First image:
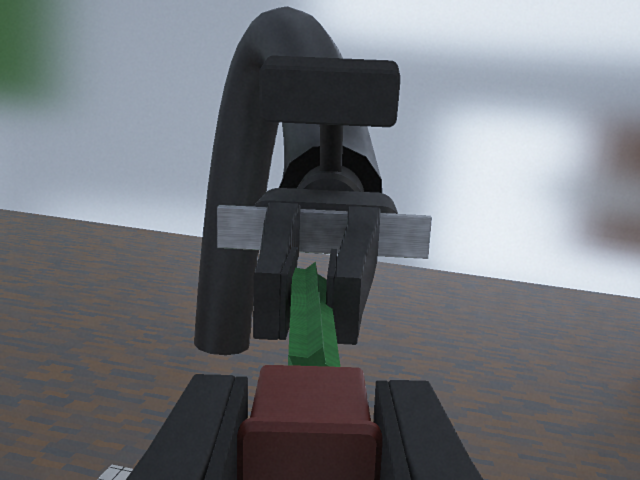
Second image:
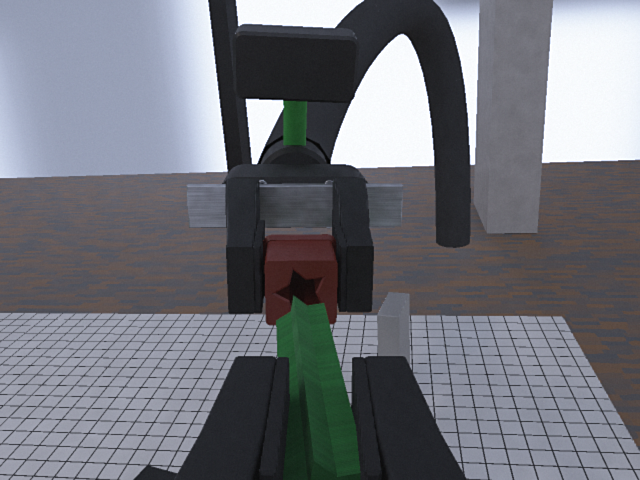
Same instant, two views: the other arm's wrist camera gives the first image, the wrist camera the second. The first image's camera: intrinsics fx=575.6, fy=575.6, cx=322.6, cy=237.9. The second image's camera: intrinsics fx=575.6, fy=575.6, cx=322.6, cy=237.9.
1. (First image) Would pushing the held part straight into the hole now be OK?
Yes. It's lined up and straight, so slide it straight in.
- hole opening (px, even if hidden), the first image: (310, 410)
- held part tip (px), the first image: (311, 372)
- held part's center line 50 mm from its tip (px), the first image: (309, 300)
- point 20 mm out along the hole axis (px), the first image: (312, 368)
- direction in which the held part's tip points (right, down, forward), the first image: [0.04, 0.25, -0.97]
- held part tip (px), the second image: (302, 318)
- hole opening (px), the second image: (301, 293)
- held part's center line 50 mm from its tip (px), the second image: (318, 420)
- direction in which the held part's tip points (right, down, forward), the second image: [-0.09, -0.26, 0.96]
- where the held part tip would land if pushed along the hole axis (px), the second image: (301, 294)
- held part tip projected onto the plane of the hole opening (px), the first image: (310, 412)
